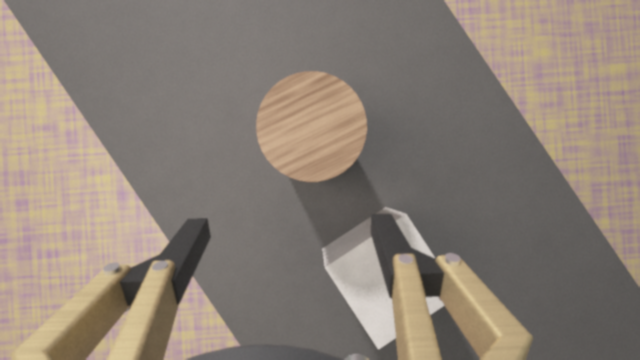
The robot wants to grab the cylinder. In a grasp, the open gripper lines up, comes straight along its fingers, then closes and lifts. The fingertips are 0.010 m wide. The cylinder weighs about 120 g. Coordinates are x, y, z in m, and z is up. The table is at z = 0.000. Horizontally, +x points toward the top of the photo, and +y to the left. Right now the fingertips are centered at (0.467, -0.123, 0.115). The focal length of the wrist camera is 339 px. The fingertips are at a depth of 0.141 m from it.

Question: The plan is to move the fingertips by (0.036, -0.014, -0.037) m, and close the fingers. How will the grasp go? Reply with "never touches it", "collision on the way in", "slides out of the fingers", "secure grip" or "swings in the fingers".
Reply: secure grip

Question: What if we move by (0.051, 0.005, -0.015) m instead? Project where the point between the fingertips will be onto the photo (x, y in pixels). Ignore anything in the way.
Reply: (282, 111)

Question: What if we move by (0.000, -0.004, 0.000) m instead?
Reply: (300, 226)

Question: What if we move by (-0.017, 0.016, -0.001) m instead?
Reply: (251, 266)

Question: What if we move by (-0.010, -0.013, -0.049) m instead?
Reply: (320, 233)

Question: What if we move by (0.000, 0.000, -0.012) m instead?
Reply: (292, 222)

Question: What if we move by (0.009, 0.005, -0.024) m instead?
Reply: (283, 202)

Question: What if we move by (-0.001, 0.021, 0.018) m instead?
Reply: (229, 235)

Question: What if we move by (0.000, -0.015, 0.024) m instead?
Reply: (328, 235)
